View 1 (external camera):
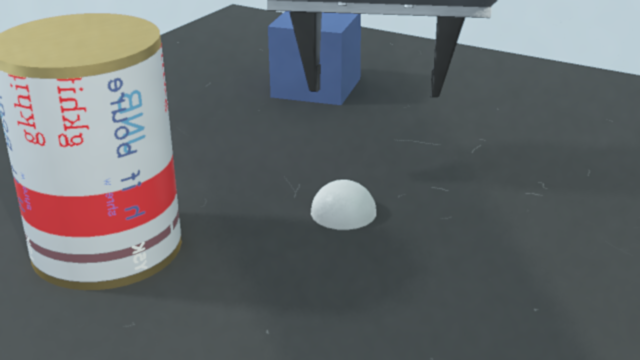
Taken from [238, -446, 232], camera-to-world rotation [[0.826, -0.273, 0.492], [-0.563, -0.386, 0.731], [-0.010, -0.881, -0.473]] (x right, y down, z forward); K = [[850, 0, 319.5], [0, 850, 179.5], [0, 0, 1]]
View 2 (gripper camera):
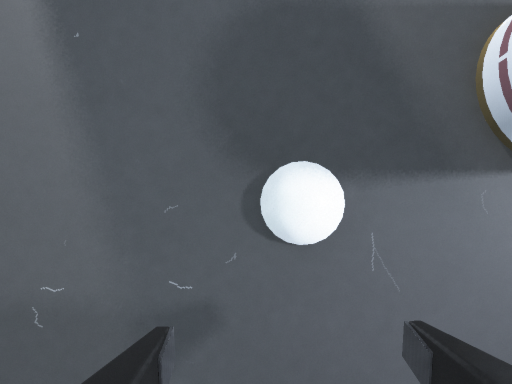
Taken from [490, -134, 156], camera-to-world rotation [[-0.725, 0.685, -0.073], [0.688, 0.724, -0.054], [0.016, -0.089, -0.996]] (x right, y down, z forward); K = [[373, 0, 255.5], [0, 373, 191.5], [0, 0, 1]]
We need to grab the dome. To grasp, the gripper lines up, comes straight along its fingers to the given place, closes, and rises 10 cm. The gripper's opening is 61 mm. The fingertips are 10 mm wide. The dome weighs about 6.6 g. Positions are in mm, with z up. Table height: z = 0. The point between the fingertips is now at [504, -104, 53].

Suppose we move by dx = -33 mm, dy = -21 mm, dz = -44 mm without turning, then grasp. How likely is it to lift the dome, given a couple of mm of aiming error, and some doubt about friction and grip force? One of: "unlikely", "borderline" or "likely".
borderline

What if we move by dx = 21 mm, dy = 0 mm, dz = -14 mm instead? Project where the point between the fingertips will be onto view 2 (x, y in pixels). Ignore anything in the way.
[233, 377]

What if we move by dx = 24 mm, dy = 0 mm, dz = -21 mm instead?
[227, 375]

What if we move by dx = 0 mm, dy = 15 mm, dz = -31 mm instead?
[311, 346]

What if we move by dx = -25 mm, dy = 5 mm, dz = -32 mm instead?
[340, 275]

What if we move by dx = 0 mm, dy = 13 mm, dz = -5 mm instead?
[318, 369]

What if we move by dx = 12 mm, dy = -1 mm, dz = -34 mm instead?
[252, 332]

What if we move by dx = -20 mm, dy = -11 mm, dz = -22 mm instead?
[302, 251]

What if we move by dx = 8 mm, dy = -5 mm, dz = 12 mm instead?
[252, 365]
